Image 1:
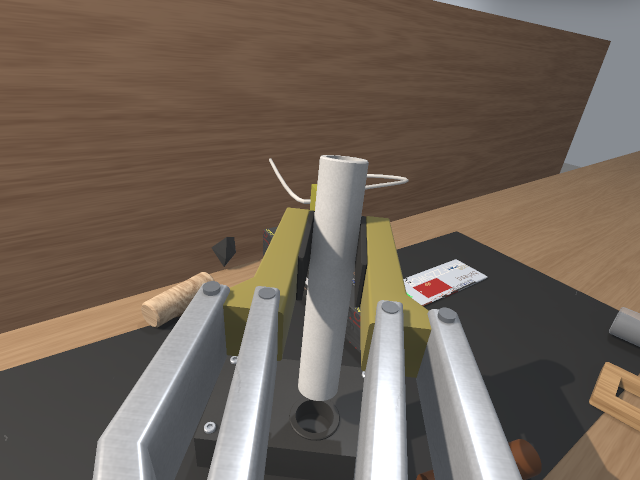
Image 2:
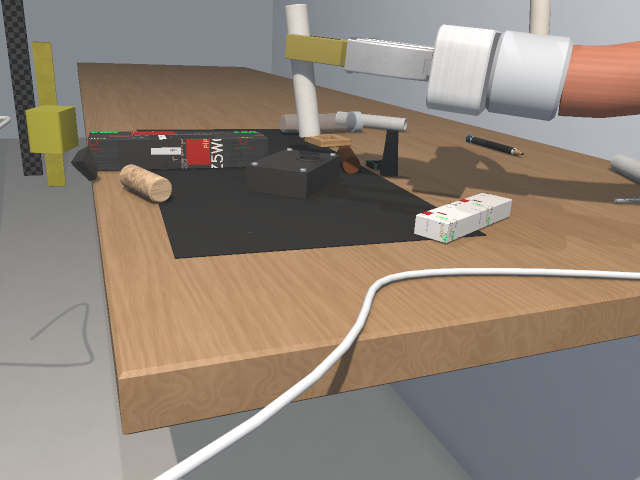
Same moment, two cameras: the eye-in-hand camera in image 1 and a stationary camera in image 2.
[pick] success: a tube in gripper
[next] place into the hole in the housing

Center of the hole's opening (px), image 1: [314, 415]
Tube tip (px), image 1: [317, 386]
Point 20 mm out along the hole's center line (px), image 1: [317, 386]
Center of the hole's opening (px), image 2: [309, 157]
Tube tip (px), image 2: [309, 135]
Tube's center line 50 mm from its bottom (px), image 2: [303, 75]
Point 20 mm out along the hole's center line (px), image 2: [310, 134]
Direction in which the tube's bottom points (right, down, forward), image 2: [0.11, 0.95, 0.29]
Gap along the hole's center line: 19.1 mm
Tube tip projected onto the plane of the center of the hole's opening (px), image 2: [308, 157]
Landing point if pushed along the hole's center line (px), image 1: [314, 414]

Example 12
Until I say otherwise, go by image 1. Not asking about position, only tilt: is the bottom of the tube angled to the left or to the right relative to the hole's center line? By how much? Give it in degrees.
0°

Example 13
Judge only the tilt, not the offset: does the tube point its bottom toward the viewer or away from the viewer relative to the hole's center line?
Toward

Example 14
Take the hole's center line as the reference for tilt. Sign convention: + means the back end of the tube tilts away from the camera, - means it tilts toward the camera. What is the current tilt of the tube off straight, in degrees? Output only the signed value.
+10

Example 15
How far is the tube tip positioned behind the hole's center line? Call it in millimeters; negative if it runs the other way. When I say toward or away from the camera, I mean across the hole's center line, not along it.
0.8
